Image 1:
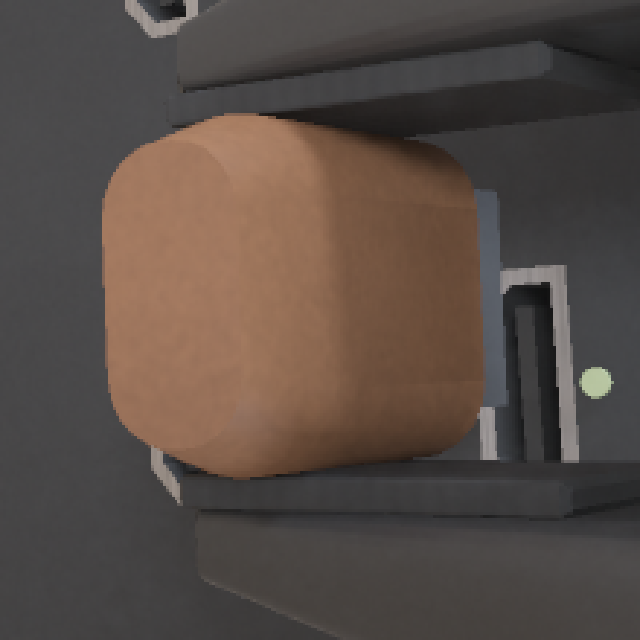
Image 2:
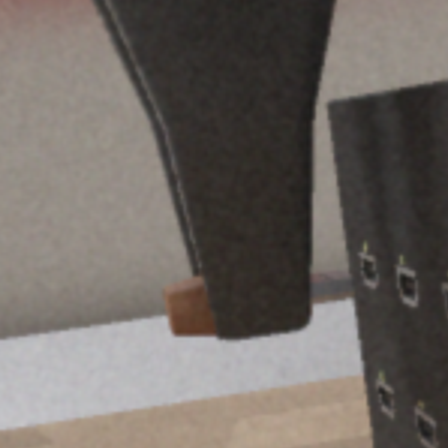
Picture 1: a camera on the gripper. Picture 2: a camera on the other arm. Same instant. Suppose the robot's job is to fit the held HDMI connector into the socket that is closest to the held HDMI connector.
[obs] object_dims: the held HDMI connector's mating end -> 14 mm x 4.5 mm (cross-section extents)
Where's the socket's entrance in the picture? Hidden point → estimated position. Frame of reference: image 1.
(524, 385)

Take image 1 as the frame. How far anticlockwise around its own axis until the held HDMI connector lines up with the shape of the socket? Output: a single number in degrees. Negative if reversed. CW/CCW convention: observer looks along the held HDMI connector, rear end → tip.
1.5

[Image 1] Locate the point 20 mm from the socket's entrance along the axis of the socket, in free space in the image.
(387, 394)

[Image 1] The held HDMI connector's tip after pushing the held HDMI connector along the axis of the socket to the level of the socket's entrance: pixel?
(538, 301)

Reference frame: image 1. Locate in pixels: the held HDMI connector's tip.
(472, 300)

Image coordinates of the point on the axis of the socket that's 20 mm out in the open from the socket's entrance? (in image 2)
(305, 302)

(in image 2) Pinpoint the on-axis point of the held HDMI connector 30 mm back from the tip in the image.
(194, 307)

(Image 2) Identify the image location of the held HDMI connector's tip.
(348, 284)

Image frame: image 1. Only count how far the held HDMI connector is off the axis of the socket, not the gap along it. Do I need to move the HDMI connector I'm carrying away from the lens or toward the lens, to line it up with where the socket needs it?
I need to move it away from the lens.

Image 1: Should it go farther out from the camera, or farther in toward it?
Farther out from the camera, 1.2 mm.

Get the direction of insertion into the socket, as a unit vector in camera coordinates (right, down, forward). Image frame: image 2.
[0.95, -0.16, 0.27]

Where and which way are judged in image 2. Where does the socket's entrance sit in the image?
(407, 286)

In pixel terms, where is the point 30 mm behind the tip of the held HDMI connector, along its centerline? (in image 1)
(221, 295)

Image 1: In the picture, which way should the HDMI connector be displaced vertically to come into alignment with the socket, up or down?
Down

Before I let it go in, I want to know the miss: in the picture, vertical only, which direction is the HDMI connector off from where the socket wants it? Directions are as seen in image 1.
Up

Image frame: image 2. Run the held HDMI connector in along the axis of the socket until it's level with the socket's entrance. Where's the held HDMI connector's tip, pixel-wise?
(400, 276)

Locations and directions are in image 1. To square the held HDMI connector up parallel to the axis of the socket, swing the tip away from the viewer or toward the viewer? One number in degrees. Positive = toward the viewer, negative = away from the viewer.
0.0

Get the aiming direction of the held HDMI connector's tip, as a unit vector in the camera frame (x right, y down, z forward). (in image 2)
[0.95, -0.16, 0.27]

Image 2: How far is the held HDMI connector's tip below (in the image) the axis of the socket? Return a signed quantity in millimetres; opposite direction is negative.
-2.2

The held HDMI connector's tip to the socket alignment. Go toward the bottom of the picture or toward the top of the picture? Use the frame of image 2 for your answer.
down
